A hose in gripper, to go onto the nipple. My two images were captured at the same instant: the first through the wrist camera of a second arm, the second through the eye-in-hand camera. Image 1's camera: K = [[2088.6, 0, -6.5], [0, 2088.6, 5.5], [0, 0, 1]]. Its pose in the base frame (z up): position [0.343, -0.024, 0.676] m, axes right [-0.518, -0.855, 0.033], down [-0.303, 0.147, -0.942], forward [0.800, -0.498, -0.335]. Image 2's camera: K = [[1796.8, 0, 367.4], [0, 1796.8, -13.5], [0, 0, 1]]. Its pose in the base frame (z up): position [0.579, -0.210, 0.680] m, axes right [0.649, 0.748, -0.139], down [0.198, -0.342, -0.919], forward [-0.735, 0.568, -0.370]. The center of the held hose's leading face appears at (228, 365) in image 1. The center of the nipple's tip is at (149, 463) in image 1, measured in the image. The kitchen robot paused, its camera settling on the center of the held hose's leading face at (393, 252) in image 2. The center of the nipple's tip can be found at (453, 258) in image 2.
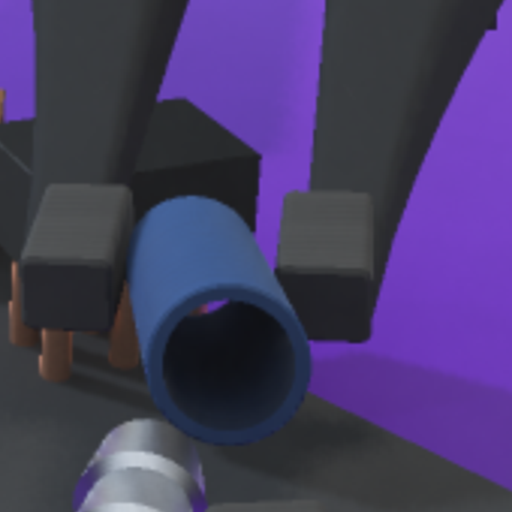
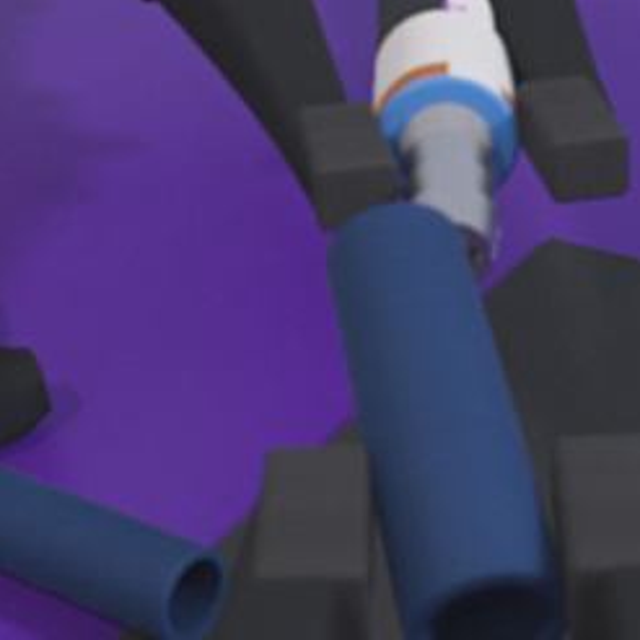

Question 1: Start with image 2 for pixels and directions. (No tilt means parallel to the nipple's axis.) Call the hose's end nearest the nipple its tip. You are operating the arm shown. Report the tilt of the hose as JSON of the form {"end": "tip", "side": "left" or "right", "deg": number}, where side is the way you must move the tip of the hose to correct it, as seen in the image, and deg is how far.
{"end": "tip", "side": "right", "deg": 10}
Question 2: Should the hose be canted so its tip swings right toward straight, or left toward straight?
Right
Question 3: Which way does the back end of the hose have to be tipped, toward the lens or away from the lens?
Toward the lens
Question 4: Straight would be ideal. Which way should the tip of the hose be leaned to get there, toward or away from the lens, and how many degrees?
Away from the lens, 16°
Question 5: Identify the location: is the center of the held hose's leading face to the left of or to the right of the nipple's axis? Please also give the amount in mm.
Left, 5.8 mm
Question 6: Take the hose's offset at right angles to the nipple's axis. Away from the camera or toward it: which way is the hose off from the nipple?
toward
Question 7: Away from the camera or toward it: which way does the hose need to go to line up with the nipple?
away
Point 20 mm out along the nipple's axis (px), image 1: (175, 336)
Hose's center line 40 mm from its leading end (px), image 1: (192, 265)
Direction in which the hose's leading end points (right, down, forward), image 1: [-0.02, 0.08, -1.00]
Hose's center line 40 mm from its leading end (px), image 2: (485, 609)
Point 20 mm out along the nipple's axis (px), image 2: (459, 366)
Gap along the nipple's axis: 7.2 mm
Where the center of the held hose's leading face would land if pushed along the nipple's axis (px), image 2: (393, 217)
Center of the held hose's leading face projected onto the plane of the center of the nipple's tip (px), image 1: (221, 413)
